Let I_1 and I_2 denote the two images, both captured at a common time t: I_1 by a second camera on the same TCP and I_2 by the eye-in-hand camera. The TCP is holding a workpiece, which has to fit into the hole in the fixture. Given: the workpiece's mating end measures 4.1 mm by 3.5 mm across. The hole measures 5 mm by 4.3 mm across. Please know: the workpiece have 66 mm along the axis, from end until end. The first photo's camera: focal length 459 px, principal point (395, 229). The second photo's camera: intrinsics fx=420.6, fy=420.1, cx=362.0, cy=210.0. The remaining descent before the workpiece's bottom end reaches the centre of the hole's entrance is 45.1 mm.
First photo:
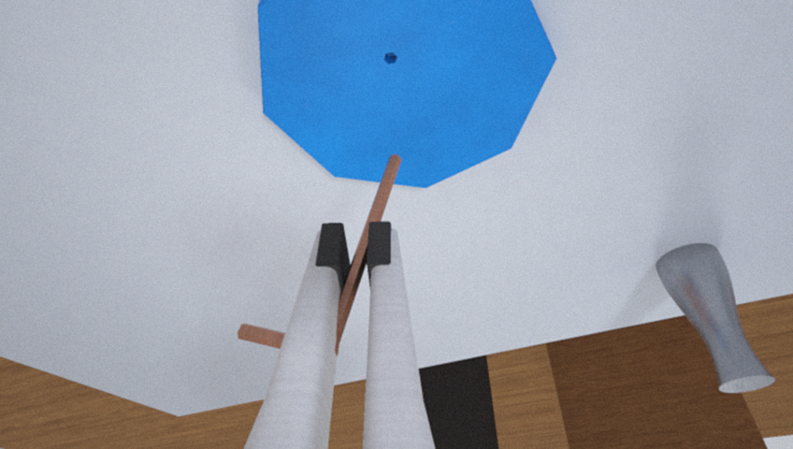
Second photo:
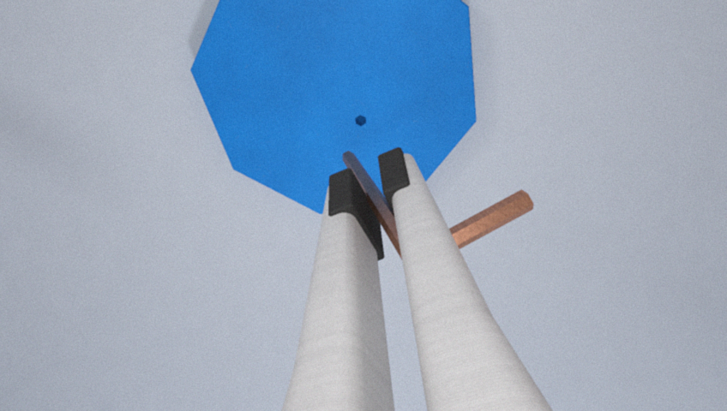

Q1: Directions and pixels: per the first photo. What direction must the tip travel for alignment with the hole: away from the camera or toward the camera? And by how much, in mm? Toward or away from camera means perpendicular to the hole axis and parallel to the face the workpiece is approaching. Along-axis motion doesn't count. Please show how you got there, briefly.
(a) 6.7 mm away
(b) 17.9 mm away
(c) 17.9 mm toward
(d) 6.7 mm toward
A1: The first photo: tip at (395, 158), hole at (390, 58)
The second photo: tip at (347, 156), hole at (360, 120)
Let g be the gap along the axis, d the offset away from the first photo's camera, and s the offset to the right in the first photo
s ≈ 1.6 mm
In the first photo it looks 29.2 mm out along the axis: 0.52 g + 0.86 d - 0.01 s = 29.2
In the second photo it looks 11.0 mm out along the axis: 0.36 g - 0.86 d + 0.35 s = 11.0
Solving: g = 45.1 mm, d = 6.7 mm
=> d
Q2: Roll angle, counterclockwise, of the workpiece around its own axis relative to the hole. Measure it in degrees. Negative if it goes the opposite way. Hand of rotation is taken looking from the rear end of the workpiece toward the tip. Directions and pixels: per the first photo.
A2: -10
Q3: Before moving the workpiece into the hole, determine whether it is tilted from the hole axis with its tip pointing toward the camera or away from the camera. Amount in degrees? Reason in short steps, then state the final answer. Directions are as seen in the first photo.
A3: If it were straight, the workpiece would be seen about 43° from end-on
It's seen about 48° from end-on
Its rear end leans 48 - 43 = 5° away from the camera, so its tip points toward the camera
=> toward, 5 degrees
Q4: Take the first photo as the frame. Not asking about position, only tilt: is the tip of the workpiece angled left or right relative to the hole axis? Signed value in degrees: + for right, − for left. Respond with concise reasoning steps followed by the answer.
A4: Tip at (395, 158)
50 mm back along its center line: (346, 298)
If it were straight, that would be at (396, 298)
The difference has a component of 50.8 px left
At about 4.01 px/mm, that's 50.8 / 4.01 = 12.7 mm
Its rear end leans asin(12.7 / 50) = 15° that way, so its tip points right
=> 15
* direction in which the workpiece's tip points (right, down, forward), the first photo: [0.25, -0.80, 0.55]
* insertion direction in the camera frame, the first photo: [0.00, -0.78, 0.62]
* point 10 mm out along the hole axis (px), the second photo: (360, 130)
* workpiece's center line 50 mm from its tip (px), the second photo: (392, 225)
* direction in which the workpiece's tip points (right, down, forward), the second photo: [-0.22, -0.40, 0.89]
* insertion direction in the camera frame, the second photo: [-0.01, -0.55, 0.83]
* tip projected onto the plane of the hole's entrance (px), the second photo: (350, 106)
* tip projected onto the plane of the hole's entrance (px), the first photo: (395, 75)
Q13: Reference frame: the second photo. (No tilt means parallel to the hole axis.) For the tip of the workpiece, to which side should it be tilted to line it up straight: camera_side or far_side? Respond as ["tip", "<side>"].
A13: ["tip", "camera_side"]
